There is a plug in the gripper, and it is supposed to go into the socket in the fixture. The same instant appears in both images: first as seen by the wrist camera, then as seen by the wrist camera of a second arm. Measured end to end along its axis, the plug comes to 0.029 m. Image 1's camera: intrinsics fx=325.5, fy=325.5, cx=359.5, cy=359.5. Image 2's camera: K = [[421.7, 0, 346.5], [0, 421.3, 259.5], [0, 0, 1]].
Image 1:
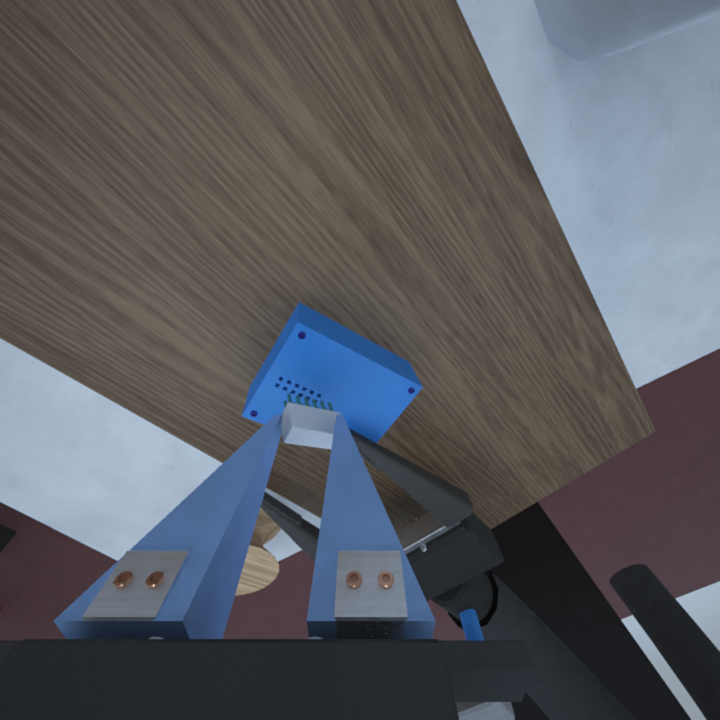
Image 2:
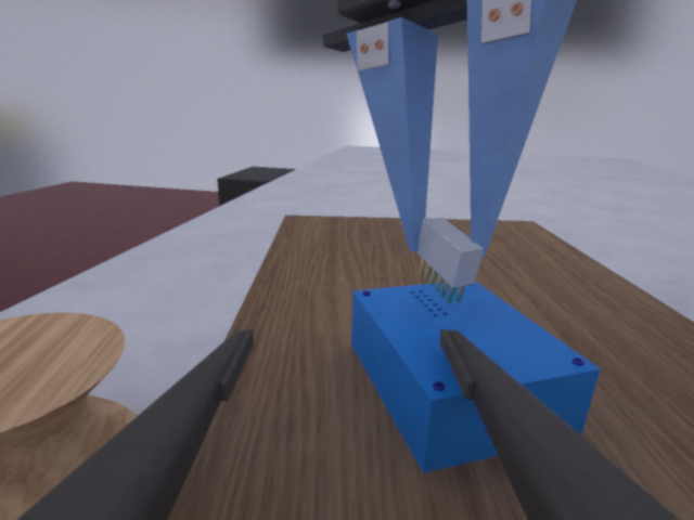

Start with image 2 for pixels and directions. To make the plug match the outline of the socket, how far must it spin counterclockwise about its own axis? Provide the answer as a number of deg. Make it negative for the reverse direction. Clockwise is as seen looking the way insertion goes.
-6
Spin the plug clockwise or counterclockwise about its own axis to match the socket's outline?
Clockwise
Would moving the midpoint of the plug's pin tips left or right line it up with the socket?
Left
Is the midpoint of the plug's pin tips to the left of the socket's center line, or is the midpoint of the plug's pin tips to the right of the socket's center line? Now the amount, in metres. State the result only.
0.0042 m right
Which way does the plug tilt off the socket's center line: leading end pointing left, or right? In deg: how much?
6 degrees left
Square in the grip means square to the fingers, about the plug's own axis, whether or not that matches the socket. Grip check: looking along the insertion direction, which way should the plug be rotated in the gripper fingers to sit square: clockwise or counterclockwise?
Counterclockwise
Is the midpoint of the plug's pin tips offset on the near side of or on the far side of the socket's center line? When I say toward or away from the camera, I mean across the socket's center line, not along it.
Near side
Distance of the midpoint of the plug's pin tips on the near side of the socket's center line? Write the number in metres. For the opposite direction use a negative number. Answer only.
0.0035
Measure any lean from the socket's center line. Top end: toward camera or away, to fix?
away
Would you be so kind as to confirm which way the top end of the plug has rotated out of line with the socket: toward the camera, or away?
Toward
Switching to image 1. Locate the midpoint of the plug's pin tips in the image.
[307, 402]
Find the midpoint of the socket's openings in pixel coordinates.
[298, 390]
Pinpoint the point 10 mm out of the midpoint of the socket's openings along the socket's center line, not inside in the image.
[298, 400]
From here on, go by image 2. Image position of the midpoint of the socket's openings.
[428, 302]
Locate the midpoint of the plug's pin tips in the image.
[438, 286]
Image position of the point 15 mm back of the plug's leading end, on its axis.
[445, 260]
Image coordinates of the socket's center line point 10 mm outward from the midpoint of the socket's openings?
[430, 284]
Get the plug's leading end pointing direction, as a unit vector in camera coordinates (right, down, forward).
[-0.09, 0.86, 0.50]
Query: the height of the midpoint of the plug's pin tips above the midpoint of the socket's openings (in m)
0.0107
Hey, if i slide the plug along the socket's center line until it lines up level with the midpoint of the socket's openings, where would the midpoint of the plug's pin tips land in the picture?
[436, 306]
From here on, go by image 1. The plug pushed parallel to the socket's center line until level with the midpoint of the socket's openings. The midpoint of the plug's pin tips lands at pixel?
[307, 391]
